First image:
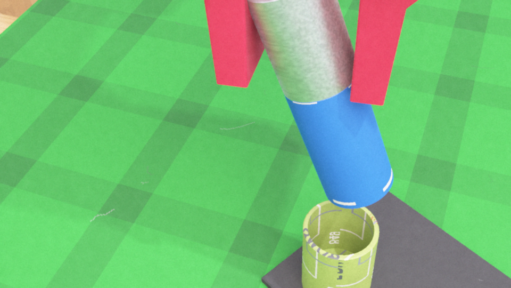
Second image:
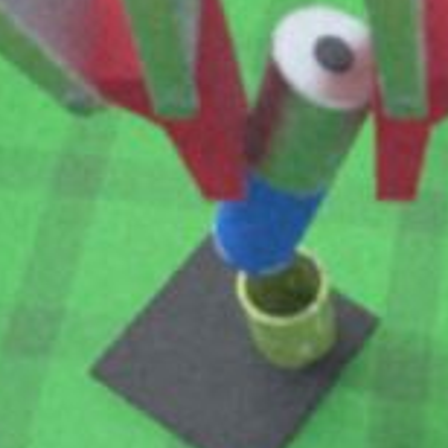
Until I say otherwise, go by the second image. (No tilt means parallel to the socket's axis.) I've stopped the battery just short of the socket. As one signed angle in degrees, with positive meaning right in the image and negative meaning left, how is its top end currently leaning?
18.1°

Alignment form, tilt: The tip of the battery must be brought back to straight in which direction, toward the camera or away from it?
The tip must be brought back 7.5° toward the camera.

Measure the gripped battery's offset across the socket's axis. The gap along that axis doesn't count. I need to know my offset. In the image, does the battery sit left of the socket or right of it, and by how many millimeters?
Left of it, 4 mm

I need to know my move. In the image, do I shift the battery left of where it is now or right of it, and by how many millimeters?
Right of it, 4 mm

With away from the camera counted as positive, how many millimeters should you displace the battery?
-1 mm

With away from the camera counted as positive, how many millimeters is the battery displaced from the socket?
1 mm
